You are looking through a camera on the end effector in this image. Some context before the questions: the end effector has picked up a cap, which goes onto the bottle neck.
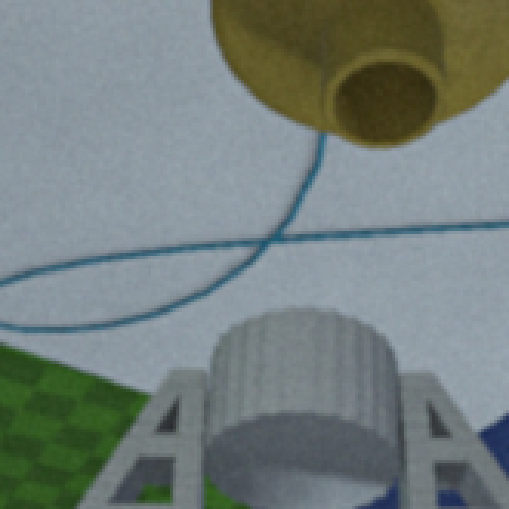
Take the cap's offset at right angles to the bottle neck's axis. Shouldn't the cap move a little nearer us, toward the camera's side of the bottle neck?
Yes
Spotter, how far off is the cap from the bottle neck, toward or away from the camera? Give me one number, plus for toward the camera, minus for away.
-6.8 mm
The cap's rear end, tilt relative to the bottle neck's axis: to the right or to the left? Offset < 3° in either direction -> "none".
none
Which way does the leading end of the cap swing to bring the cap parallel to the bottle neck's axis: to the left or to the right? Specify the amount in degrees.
1° left
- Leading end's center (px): (303, 367)
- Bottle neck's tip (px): (384, 103)
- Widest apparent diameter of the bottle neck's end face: 127 px
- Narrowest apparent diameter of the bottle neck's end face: 98 px
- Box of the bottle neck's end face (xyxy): [321, 51, 448, 151]
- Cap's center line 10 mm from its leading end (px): (301, 427)
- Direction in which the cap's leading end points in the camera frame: [0.05, -0.83, 0.56]
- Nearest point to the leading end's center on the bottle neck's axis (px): (397, 334)
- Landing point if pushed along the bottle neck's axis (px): (304, 141)
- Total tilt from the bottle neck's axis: 2°
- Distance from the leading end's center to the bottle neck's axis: 14.4 mm
